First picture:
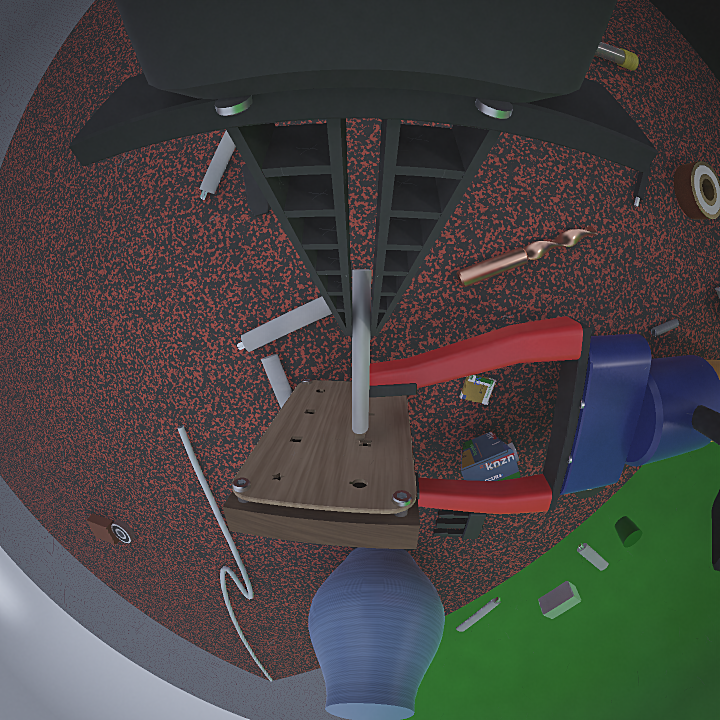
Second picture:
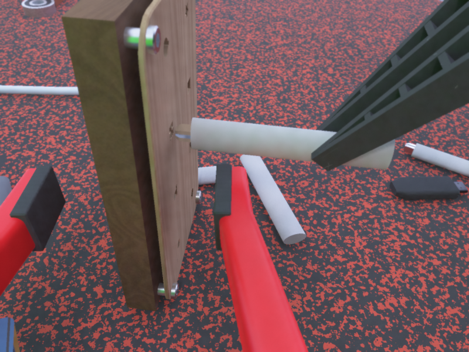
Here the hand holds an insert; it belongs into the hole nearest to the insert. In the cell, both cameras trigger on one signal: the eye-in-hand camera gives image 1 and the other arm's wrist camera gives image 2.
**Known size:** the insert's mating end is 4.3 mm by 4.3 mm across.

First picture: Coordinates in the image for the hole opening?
(365, 443)
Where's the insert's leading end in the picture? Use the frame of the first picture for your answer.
(360, 438)
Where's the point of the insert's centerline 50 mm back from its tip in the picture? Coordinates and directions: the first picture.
(361, 325)
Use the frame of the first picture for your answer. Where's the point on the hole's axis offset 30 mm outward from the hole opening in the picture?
(365, 378)
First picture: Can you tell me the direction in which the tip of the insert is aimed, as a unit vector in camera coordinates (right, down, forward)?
[-0.01, 0.96, 0.29]
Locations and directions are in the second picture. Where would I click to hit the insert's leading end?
(175, 131)
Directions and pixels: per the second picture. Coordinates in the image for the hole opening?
(171, 130)
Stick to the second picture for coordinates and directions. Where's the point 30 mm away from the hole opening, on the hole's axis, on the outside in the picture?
(261, 139)
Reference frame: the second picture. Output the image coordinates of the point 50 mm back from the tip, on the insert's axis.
(323, 147)
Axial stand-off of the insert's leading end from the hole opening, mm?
1 mm
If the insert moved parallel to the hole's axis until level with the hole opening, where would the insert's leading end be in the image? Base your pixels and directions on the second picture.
(173, 131)
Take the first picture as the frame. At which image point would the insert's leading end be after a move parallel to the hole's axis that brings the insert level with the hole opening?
(360, 440)
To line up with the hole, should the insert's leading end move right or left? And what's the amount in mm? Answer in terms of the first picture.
right, 2 mm
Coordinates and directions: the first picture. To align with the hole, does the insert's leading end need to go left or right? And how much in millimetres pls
right, 2 mm
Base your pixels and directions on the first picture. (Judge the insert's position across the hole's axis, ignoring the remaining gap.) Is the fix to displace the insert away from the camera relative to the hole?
No
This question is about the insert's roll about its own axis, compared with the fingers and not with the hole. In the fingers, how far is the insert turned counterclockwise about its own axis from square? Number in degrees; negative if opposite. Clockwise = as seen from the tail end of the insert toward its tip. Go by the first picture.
-4
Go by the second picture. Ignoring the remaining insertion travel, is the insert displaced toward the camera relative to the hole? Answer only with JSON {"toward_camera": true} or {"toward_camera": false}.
{"toward_camera": false}
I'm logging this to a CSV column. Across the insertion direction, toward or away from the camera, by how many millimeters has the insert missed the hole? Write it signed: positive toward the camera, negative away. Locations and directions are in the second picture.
-3
